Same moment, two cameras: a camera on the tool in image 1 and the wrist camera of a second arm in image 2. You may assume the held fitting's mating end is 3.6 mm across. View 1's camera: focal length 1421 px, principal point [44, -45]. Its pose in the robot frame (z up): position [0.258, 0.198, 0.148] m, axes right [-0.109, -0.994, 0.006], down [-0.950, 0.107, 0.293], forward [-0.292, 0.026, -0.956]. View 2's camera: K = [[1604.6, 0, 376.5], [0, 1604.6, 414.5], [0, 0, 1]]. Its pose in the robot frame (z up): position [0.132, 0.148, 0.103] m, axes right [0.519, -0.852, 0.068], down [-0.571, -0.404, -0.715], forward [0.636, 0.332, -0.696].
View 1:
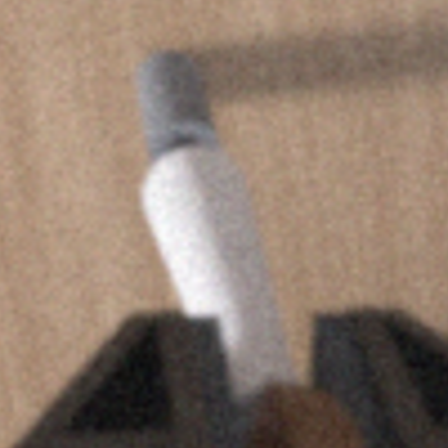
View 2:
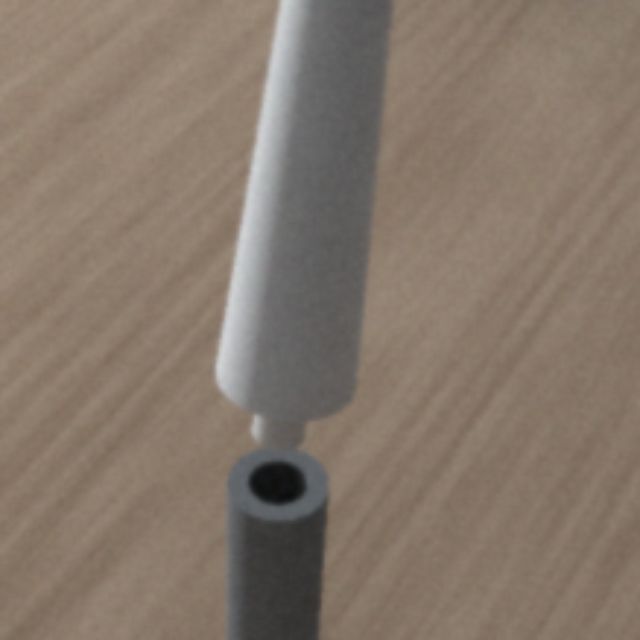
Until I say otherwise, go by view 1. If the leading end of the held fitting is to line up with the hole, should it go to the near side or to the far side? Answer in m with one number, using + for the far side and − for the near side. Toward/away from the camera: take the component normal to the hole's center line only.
0.0000
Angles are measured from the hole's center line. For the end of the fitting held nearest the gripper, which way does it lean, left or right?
right
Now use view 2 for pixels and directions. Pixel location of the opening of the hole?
[278, 482]
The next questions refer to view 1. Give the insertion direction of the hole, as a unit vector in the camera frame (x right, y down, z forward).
[-0.01, -0.29, 0.96]
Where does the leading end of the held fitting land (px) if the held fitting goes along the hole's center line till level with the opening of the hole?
[185, 155]
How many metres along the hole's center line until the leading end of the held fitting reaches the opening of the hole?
0.0047 m
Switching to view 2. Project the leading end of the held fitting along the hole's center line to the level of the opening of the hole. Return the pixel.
[277, 481]
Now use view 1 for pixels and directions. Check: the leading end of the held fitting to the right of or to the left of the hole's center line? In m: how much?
left, 0.0001 m
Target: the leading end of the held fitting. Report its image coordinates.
[190, 176]
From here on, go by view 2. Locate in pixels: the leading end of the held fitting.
[278, 435]
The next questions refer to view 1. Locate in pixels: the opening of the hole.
[186, 155]
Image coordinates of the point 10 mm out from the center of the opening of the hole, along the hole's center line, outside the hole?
[197, 202]
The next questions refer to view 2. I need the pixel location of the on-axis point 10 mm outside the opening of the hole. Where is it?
[282, 379]
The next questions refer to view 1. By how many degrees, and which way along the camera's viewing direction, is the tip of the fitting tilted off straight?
7° away from the camera
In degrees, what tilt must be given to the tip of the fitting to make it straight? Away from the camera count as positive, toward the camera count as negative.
-7°
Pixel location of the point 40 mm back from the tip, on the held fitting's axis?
[254, 371]
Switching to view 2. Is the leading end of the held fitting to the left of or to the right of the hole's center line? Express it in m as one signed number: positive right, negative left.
-0.0001
